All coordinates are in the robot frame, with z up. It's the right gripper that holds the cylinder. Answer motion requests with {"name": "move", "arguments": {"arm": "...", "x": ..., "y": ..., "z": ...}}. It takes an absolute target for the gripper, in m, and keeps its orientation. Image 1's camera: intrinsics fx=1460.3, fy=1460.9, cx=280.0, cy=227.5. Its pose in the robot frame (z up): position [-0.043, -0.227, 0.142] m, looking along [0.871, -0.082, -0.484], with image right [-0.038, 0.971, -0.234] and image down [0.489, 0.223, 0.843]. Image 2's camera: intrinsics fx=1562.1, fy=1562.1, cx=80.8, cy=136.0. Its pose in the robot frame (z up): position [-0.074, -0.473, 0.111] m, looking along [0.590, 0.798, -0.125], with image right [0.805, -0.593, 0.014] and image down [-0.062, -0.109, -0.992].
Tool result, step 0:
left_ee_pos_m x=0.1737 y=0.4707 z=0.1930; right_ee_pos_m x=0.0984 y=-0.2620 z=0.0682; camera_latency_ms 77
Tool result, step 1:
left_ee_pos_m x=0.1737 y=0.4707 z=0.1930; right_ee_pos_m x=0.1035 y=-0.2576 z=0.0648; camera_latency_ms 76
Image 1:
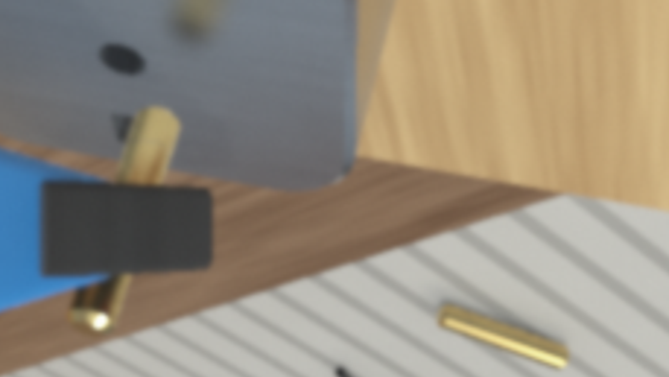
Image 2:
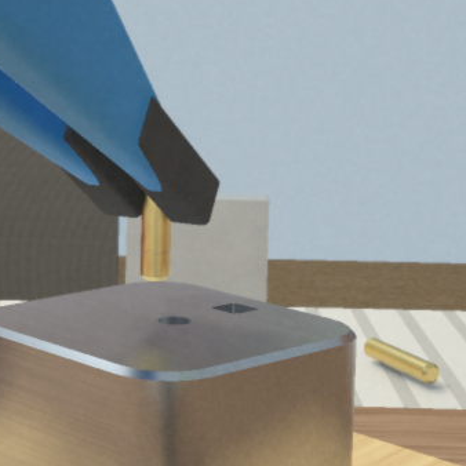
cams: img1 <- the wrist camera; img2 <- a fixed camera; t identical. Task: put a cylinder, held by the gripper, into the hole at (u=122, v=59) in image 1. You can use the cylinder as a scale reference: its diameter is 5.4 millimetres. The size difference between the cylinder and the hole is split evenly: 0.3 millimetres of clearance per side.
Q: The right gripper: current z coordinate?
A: 0.0648
